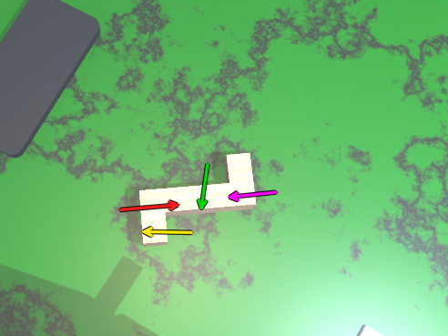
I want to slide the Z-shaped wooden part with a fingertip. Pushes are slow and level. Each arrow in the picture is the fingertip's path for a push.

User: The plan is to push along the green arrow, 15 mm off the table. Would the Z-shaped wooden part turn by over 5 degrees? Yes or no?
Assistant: Yes
